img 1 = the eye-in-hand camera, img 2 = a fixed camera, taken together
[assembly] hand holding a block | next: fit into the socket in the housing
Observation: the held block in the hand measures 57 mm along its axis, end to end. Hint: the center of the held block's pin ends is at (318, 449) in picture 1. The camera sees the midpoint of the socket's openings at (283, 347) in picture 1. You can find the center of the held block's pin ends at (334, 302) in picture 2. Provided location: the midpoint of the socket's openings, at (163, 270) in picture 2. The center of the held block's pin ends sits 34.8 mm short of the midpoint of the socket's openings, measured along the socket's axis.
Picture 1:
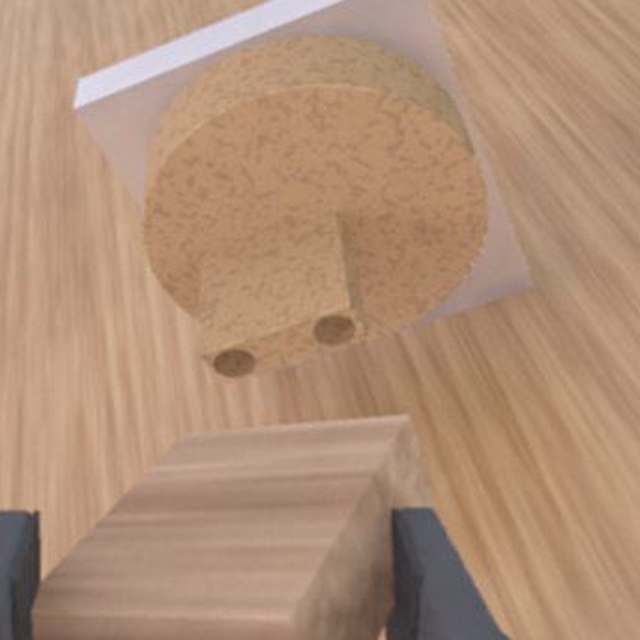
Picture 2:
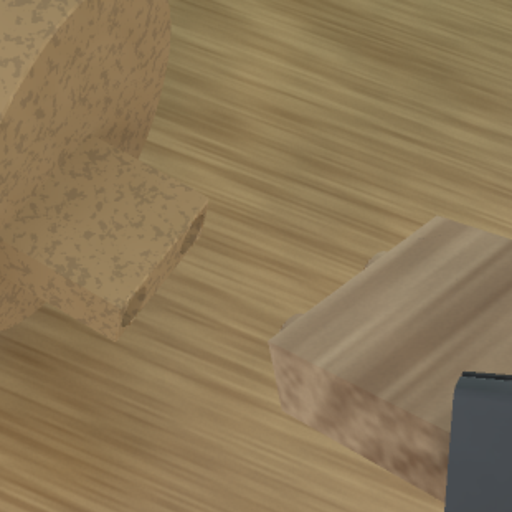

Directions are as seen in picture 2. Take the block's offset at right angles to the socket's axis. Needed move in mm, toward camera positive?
-1 mm
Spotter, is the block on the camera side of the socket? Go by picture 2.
Yes
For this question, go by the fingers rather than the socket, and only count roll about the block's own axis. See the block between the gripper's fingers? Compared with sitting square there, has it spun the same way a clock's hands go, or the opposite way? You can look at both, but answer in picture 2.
It has spun the opposite way to a clock's hands, by 21°.
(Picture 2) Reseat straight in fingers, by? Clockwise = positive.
+21°
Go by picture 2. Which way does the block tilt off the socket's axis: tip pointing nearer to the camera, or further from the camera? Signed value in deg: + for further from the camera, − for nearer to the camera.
33
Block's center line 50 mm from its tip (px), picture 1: (186, 634)
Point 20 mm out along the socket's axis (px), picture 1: (288, 420)
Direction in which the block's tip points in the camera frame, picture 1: [0.41, -0.28, 0.87]
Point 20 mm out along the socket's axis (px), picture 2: (244, 315)
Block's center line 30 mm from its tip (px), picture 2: (455, 355)
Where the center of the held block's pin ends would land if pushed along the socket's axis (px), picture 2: (188, 222)
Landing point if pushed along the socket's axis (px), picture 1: (305, 314)
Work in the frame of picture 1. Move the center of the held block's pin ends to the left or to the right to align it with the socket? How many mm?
Left, 5 mm
